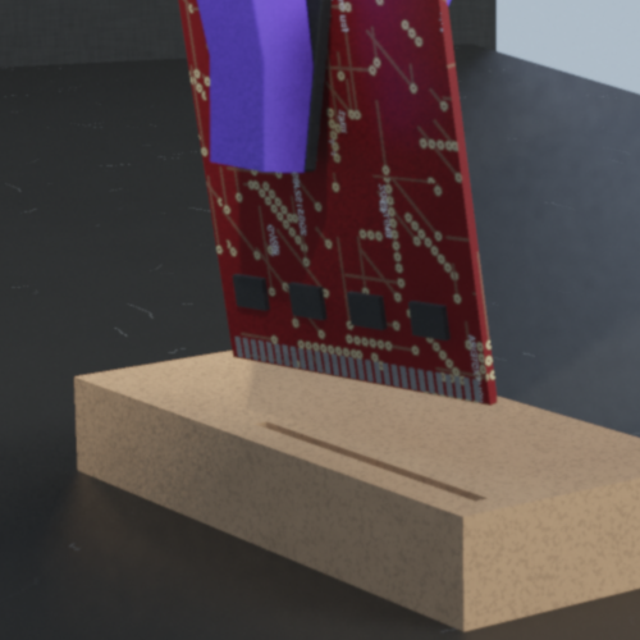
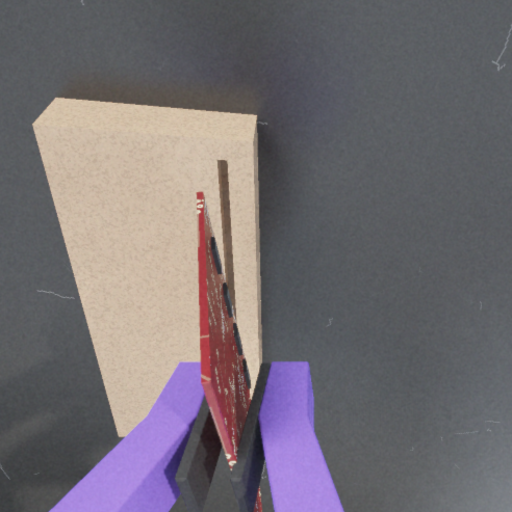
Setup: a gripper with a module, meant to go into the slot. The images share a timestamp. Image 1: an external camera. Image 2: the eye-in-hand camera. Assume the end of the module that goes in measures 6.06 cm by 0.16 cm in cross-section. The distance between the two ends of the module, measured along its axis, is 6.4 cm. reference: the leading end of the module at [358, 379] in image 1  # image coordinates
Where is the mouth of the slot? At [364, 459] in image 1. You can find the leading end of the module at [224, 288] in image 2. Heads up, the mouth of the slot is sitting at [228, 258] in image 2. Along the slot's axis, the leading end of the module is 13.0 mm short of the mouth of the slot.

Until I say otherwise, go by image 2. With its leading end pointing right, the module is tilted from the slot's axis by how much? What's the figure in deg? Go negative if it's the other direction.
-8
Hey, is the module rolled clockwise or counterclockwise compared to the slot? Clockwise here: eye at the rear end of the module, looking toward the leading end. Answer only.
counterclockwise
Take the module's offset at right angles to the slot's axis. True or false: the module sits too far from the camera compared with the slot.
True
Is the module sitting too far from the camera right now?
Yes
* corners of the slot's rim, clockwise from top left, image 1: [254, 424], [267, 421], [488, 498], [474, 501]
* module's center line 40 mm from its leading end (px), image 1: [325, 138]
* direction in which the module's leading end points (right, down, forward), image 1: [0.14, 0.95, 0.27]
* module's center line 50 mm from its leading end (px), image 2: [235, 427]
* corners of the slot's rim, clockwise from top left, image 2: [217, 159], [227, 160], [237, 336], [229, 336]
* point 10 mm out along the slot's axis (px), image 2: [225, 278]
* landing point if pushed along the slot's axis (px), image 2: [229, 261]
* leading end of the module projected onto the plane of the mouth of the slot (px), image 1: [360, 457]
